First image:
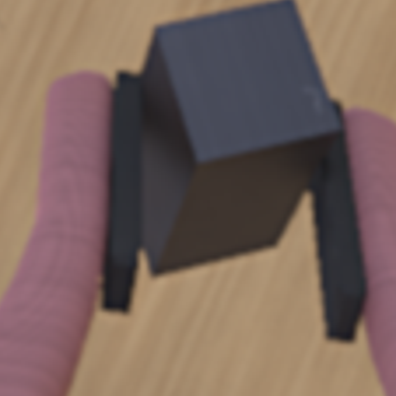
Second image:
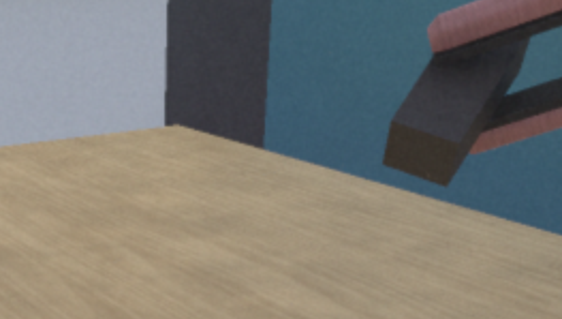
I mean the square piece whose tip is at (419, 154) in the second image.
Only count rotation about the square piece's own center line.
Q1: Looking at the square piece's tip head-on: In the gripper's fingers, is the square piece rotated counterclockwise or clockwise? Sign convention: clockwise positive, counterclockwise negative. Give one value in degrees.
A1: 22
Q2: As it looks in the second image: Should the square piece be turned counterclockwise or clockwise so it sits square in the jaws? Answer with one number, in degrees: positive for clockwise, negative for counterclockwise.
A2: -22
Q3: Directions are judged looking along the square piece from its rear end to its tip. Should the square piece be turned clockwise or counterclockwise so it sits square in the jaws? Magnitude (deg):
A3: Clockwise, 22°
